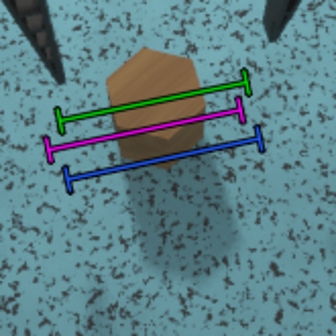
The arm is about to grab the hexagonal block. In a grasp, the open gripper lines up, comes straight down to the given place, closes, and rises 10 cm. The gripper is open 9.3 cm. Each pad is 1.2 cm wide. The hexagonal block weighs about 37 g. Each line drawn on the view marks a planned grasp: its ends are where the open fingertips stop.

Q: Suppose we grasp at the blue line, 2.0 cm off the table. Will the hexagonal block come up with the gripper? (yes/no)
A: no
